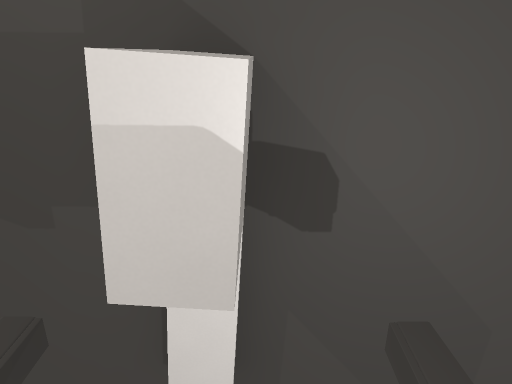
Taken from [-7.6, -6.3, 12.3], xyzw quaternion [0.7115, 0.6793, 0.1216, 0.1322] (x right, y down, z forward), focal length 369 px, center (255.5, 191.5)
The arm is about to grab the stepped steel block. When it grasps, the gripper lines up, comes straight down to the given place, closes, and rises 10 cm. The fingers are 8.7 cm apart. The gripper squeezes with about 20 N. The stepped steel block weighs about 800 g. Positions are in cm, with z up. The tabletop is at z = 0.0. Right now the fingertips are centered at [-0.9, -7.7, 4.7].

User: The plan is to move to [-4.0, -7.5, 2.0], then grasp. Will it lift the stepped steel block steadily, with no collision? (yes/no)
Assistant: yes

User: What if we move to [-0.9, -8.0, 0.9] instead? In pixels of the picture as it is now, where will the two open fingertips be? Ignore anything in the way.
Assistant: [95, 255] and [341, 258]

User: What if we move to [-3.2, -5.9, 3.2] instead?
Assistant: [118, 222] and [438, 226]
